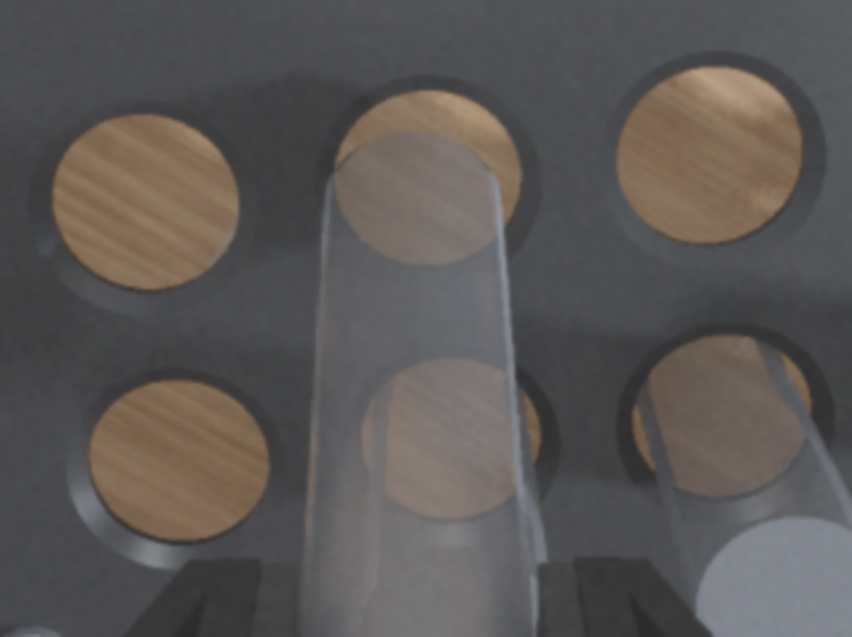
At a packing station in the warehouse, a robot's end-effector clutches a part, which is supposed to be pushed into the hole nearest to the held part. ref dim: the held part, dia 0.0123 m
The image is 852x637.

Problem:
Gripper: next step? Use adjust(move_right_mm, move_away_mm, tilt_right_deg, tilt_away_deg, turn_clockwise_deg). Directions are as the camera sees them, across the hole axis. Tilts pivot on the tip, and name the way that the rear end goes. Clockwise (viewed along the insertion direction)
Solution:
adjust(1.1, 1.5, 0, -19, 0)
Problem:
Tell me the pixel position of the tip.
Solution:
(412, 196)
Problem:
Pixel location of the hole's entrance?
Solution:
(427, 185)
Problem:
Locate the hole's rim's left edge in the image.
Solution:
(333, 186)
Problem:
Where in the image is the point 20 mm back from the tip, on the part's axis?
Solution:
(414, 392)
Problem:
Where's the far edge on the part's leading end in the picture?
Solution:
(412, 258)
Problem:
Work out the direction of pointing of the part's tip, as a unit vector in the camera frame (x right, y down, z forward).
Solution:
[-0.02, -0.55, 0.83]
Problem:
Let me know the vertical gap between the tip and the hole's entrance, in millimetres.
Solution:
7.4 mm
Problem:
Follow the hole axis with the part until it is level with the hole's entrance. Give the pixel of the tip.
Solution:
(413, 166)
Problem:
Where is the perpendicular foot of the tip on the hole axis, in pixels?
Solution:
(428, 217)
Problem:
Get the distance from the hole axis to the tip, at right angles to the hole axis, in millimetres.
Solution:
1.9 mm
